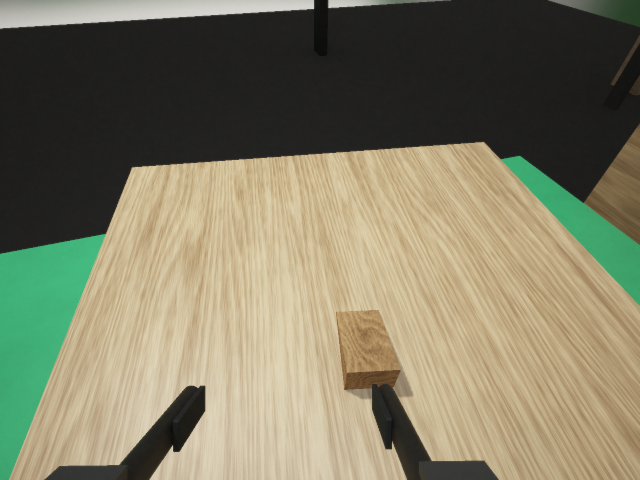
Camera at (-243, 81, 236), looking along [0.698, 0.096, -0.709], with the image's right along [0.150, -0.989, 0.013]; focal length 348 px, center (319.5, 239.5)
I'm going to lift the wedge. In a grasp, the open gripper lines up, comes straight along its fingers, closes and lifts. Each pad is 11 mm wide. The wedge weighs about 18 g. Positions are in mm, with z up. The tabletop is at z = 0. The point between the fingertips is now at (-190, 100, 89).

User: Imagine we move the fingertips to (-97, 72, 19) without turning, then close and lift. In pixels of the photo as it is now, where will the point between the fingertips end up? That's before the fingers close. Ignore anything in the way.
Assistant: (358, 311)

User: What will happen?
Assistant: The fingers miss it, and close on air.
